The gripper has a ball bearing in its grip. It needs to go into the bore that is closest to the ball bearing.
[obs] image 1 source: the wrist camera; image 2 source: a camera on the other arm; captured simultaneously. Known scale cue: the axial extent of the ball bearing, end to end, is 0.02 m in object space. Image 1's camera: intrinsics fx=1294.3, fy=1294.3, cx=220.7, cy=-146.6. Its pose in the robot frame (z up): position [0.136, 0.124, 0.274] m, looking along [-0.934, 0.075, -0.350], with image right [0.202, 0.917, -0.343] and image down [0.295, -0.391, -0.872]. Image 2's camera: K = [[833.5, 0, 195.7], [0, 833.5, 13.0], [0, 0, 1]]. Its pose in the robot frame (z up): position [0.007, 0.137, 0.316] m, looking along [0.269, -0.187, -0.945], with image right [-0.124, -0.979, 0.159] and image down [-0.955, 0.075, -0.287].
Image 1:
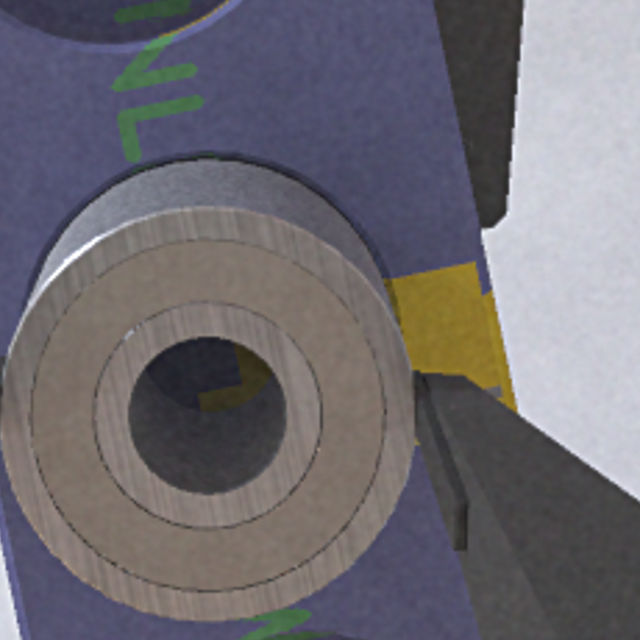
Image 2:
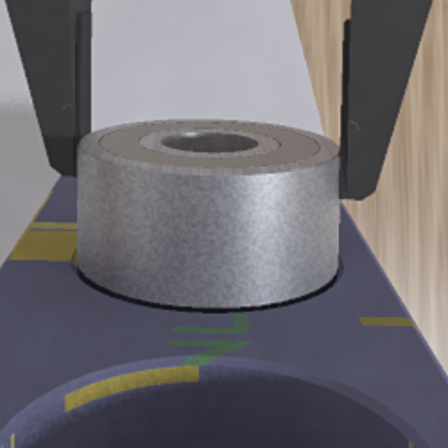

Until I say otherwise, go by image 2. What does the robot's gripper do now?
It's lined up and straight, so guide it straight in.
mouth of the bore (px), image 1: (210,341)
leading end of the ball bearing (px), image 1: (210,342)
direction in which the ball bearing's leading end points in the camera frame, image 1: [0.00, -0.01, 1.00]
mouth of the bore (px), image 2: (206,257)
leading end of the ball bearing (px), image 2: (207,255)
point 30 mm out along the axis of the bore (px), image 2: (210,85)
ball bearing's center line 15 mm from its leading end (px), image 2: (208,170)
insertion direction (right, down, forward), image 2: [-0.02, 1.00, 0.06]
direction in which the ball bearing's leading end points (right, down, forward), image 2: [-0.02, 1.00, 0.05]
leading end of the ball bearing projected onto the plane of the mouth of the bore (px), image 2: (207,257)
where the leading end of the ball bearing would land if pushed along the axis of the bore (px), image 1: (210,341)
